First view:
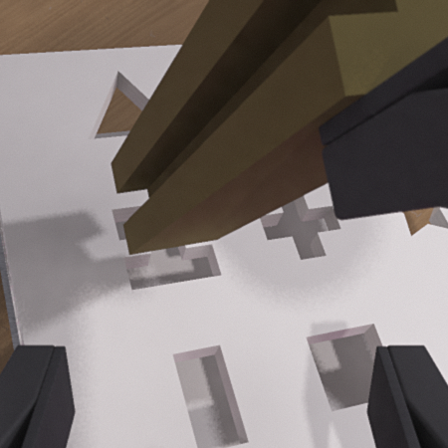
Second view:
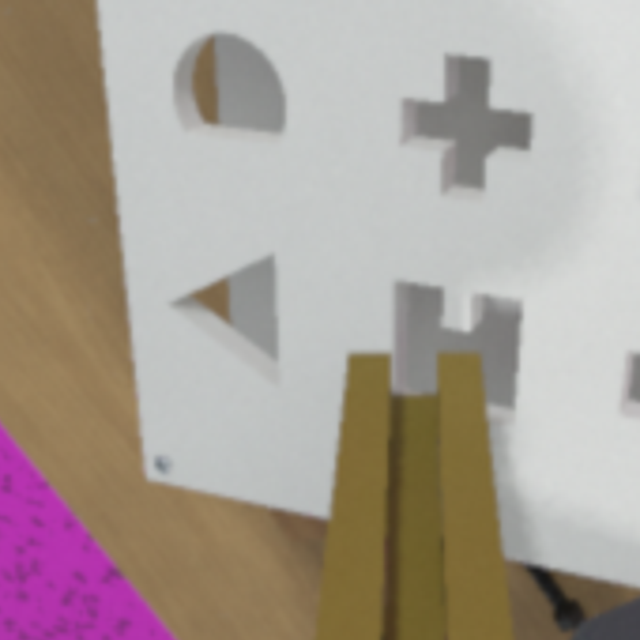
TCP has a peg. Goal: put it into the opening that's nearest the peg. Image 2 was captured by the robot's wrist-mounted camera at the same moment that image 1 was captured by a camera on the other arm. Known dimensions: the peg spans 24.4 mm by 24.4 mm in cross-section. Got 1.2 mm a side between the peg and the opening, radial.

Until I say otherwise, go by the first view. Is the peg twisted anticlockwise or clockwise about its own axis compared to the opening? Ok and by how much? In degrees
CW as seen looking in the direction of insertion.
2° anticlockwise
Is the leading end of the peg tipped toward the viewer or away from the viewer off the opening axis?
Away
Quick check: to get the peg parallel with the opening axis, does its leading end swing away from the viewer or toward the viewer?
Toward
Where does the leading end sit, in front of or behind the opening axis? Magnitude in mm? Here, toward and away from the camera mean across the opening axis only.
1.3 mm in front
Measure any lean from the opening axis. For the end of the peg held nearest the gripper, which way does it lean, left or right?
right
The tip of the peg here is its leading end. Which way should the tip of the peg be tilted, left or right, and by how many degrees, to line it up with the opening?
Right, 10 degrees
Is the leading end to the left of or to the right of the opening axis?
Left
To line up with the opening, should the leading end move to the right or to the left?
Right
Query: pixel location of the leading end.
(164, 202)
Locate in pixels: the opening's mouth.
(166, 242)
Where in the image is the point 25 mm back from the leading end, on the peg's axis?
(190, 179)
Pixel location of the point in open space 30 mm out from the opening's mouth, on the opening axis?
(182, 184)
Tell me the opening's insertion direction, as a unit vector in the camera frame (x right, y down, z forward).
[-0.20, 0.44, 0.88]
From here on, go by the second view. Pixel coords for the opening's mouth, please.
(455, 354)
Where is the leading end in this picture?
(414, 412)
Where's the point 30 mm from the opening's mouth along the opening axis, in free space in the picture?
(399, 413)
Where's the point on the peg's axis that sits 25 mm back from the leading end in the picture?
(414, 472)
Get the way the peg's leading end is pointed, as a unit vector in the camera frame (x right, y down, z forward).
[0.00, -0.54, 0.84]
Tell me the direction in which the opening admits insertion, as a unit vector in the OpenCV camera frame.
[0.36, -0.51, 0.78]
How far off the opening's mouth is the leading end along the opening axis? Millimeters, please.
21.8 mm
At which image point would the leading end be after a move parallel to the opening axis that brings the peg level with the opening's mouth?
(453, 369)
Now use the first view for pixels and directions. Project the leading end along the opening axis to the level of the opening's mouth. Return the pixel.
(154, 243)
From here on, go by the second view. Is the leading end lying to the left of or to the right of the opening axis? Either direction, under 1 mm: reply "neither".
neither
